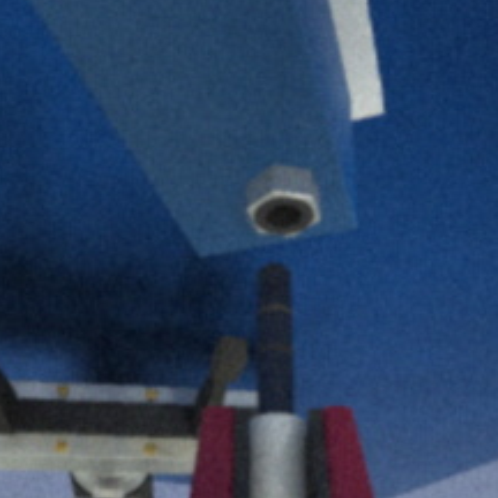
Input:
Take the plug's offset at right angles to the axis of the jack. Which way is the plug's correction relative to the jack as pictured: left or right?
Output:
Right

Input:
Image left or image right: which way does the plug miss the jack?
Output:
Image left

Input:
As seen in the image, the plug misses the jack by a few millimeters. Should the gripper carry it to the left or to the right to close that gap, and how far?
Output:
To the right, 1.9 mm
